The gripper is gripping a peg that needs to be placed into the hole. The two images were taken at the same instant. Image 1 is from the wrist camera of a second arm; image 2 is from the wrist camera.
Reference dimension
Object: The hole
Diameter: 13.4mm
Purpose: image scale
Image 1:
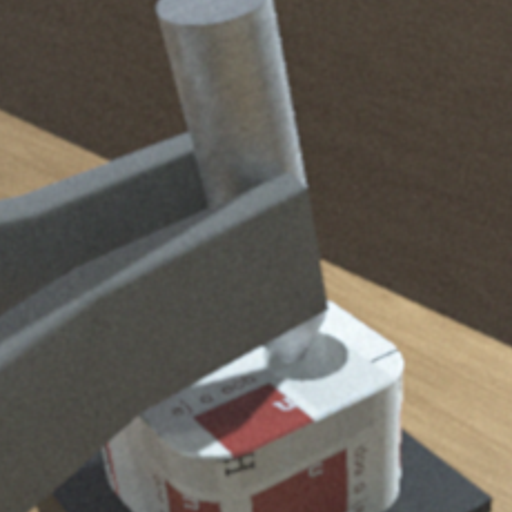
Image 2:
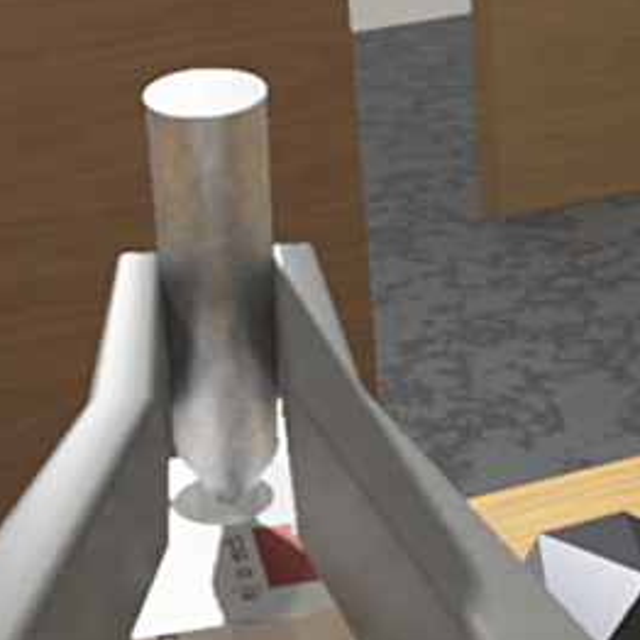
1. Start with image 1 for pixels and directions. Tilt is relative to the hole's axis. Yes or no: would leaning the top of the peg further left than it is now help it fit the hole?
no

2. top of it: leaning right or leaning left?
left

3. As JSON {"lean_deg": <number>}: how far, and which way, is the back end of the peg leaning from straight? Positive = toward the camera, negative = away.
{"lean_deg": 7}

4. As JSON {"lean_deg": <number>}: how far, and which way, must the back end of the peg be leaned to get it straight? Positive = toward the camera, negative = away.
{"lean_deg": -7}

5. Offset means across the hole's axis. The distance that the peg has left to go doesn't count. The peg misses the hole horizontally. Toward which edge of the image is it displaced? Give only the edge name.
left

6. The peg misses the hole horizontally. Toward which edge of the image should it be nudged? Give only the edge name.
right

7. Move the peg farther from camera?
Yes
